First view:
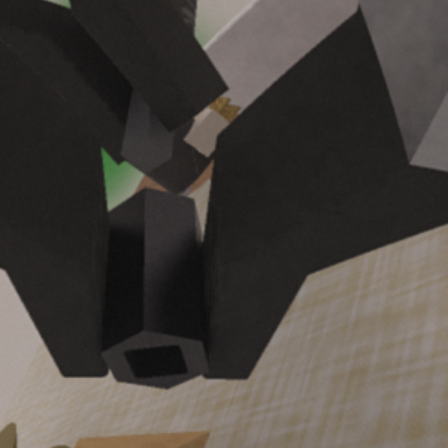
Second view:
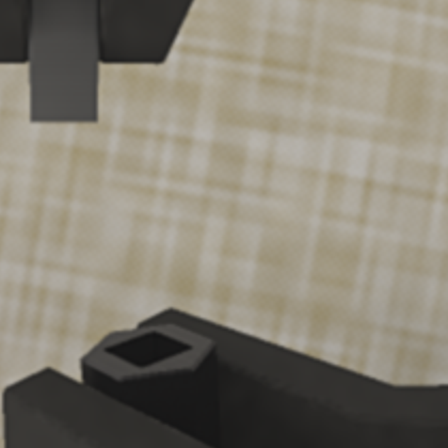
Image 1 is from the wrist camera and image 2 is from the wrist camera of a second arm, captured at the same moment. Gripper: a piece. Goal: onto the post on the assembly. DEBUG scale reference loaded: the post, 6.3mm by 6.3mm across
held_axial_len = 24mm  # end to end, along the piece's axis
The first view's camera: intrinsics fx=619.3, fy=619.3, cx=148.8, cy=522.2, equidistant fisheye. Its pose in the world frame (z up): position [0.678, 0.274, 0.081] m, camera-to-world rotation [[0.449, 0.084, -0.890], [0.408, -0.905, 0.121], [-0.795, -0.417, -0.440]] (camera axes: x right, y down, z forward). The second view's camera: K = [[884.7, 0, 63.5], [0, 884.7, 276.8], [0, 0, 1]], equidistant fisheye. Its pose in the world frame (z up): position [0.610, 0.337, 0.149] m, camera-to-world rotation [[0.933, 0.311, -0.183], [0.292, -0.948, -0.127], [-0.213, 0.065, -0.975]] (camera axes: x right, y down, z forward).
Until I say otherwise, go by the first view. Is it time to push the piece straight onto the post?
Not yet. Tilt the piece's back end 4° left and 5° farther from the camera, pivoting on its leading end. Roll it 32° counterclockwise, as seen from its back end. Move the piece 2.7 mm left and 8.6 mm farther from the camera. Then push it straight on.
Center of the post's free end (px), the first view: (146, 155)
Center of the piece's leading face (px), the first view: (156, 219)
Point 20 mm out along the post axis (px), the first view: (134, 242)
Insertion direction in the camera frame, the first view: [0.09, -0.97, 0.22]
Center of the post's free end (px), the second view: (64, 117)
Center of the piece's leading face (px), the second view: (148, 348)
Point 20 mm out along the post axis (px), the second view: (64, 315)
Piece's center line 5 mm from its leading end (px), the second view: (151, 393)
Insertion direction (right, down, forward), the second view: [0.00, -0.95, -0.31]
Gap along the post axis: 22.2 mm
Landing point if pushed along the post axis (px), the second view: (154, 123)
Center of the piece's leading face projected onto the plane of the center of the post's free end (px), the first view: (167, 121)
